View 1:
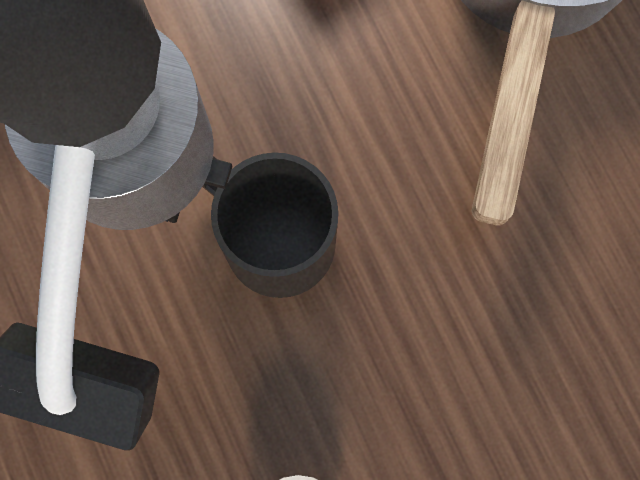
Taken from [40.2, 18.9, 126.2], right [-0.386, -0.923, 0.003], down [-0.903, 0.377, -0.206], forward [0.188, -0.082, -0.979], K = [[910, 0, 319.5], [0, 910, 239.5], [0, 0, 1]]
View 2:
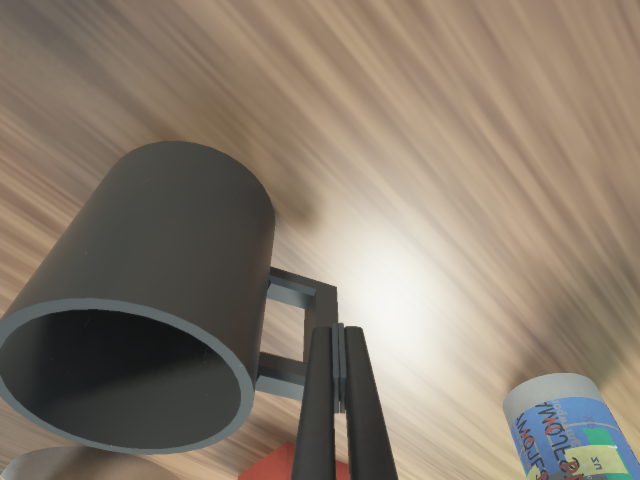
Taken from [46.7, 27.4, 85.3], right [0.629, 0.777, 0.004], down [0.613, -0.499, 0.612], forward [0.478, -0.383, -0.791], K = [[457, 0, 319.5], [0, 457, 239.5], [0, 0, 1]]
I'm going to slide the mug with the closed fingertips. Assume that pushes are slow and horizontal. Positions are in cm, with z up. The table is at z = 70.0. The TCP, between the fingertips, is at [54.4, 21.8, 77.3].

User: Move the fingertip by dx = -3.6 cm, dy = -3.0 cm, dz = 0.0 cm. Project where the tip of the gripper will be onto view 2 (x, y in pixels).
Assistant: [154, 318]

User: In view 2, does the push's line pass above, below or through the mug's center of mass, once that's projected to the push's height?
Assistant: Above it

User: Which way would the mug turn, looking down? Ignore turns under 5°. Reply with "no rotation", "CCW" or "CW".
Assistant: CCW

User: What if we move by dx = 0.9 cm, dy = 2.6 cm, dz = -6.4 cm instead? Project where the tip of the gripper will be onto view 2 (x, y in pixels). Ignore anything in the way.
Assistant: [403, 184]

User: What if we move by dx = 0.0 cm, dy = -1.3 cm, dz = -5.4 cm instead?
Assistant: [304, 239]
